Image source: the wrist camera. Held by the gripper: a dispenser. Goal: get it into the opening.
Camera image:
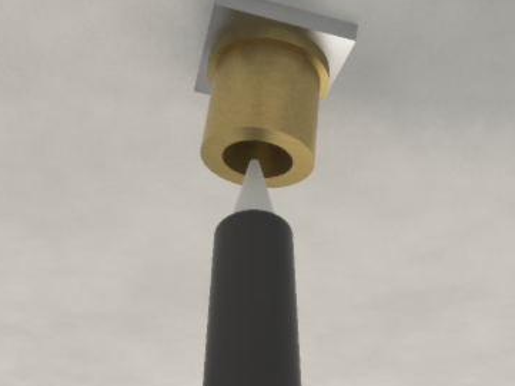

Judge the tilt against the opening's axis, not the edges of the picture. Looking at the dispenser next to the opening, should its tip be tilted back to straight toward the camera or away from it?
Its tip should be tilted back toward the camera.
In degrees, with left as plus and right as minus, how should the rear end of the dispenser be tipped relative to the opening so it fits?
+4°
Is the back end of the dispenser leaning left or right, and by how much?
Right, 4°
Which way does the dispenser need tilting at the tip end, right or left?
Right
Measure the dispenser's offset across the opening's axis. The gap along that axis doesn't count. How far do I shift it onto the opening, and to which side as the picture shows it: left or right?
1 mm to the right
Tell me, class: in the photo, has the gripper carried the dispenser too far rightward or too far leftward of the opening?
It has carried it too far leftward.
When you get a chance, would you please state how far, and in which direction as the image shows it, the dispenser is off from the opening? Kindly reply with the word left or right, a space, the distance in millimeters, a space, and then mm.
left 1 mm
